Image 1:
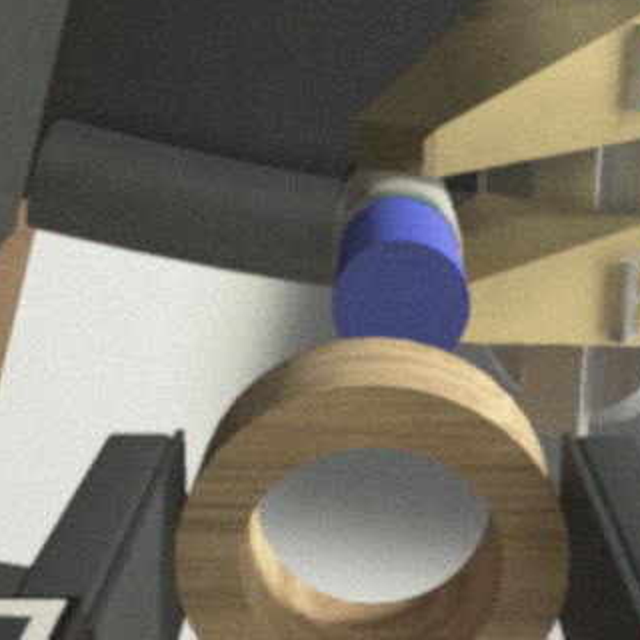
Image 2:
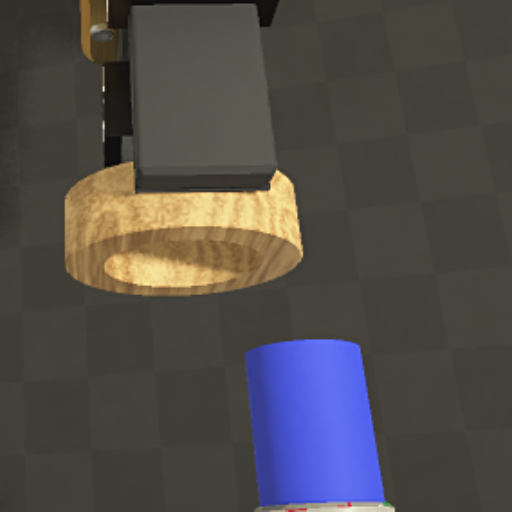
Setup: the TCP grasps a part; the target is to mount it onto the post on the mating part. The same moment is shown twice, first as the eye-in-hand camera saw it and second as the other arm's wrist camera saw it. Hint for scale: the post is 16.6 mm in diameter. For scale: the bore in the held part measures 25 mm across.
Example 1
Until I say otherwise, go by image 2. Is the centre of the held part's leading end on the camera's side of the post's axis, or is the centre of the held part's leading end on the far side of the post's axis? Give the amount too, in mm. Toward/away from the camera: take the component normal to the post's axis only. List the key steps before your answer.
Image 2: leading end at [183, 265], post at [301, 351]
Image 1: leading end at [373, 500], post at [401, 306]
Let g be the gap along the axis, d the offset away from image 2's camera, and s the offset to the right in image 2
s ≈ -16.5 mm
In image 2 it looks 14.2 mm out along the axis: 0.98 g - 0.19 d - 0.01 s = 14.2
In image 1 it looks -4.4 mm across the axis (right is positive): -0.97 d + 0.25 s = -4.4
Solving: g = 14.4 mm, d = 0.3 mm
Final answer: far side, 0.3 mm

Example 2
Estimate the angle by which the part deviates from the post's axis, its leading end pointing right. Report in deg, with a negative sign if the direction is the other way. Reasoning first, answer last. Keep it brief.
Leading end at [183, 265]
10 mm back along its center line: [178, 205]
If it were straight, that would be at [178, 205]
The difference has a component of 0.0 px left
At about 6.14 px/mm, that's 0.0 / 6.14 = 0.0 mm
Its tail end leans asin(0.0 / 10) = 0° that way
Final answer: 0
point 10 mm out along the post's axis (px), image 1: [403, 341]
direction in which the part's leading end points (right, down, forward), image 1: [-0.01, -0.20, 0.98]
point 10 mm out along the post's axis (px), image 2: [293, 284]
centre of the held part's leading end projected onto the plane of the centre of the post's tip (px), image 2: [189, 358]
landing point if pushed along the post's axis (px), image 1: [374, 431]
